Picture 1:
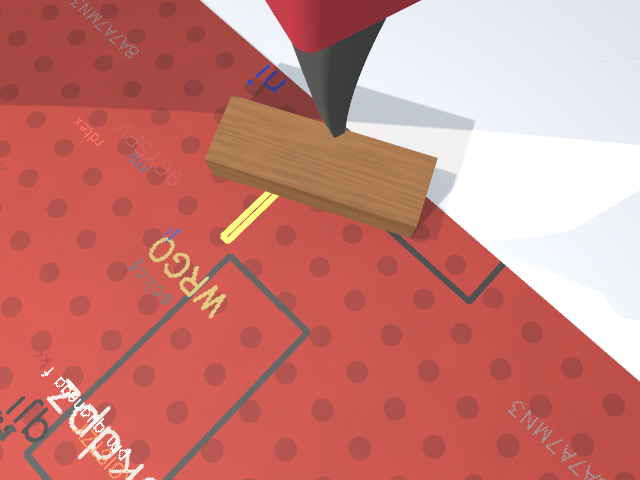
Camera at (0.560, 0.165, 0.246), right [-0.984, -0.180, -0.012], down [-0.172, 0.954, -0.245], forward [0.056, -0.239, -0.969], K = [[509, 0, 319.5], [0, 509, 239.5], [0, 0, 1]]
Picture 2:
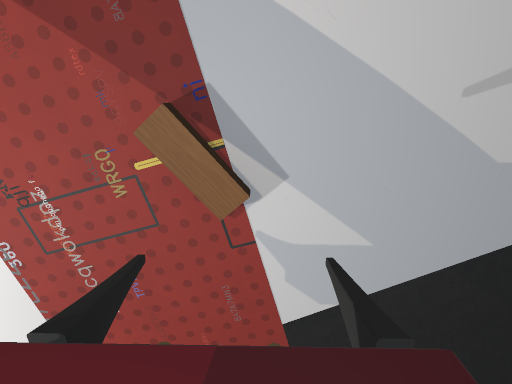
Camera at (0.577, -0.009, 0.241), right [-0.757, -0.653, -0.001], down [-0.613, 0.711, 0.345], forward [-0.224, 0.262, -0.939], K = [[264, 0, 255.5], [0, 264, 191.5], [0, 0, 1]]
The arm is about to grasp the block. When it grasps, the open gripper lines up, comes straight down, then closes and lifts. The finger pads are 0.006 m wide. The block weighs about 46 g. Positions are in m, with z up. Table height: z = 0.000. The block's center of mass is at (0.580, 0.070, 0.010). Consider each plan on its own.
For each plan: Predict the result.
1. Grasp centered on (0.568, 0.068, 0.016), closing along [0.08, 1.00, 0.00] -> It's held firmly, and lifts cleanly.
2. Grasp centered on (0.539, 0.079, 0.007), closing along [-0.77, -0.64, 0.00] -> It slips out as the fingers close.
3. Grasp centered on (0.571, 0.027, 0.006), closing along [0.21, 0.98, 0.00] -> A finger hits the block on the way in.
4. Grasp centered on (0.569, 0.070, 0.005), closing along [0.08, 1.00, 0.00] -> It's held firmly, and lifts cleanly.
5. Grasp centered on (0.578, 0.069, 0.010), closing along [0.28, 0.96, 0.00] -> It's held firmly, and lifts cleanly.
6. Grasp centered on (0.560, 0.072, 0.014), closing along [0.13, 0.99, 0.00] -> It's held firmly, and lifts cleanly.
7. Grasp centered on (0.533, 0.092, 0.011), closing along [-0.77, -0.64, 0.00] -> It slips out as the fingers close.
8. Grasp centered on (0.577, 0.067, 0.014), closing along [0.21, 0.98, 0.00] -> It's held firmly, and lifts cleanly.
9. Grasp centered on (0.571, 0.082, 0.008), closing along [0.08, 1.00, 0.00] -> It's held firmly, and lifts cleanly.
